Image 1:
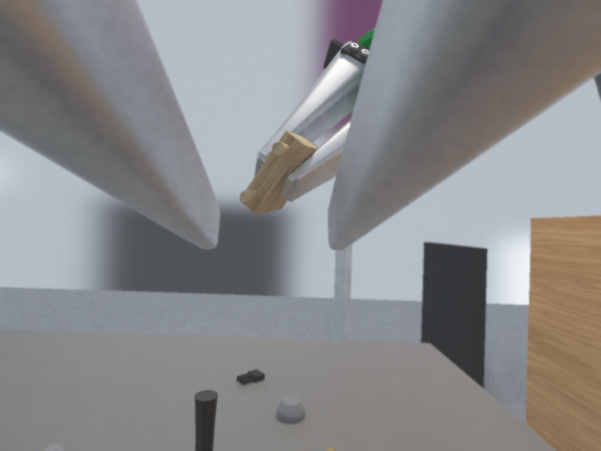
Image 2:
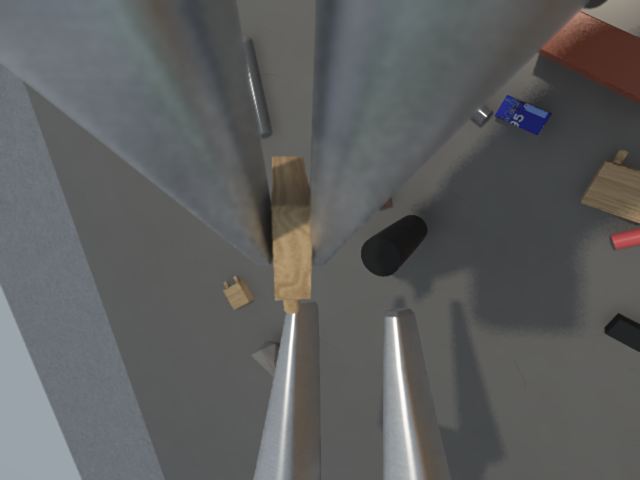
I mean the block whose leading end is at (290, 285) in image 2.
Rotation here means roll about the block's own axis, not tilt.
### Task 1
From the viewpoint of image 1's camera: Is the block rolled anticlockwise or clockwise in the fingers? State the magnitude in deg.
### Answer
4.5° clockwise
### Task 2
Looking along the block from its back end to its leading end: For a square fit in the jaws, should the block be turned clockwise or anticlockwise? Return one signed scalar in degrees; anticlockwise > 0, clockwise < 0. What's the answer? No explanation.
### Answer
-4.5
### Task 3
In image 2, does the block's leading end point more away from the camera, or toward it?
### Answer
away
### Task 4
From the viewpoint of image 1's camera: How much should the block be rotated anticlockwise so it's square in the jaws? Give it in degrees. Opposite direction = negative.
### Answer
4.5
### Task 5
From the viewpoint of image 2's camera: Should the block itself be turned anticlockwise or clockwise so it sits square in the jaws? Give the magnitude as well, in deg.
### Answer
4.5° clockwise
